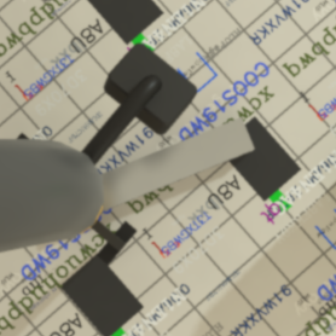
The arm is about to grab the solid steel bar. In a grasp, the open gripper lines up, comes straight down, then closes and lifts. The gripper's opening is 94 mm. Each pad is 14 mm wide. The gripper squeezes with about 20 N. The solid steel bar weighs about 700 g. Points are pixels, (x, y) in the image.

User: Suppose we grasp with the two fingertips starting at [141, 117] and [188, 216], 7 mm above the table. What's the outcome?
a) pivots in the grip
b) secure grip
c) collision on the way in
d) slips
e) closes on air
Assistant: b
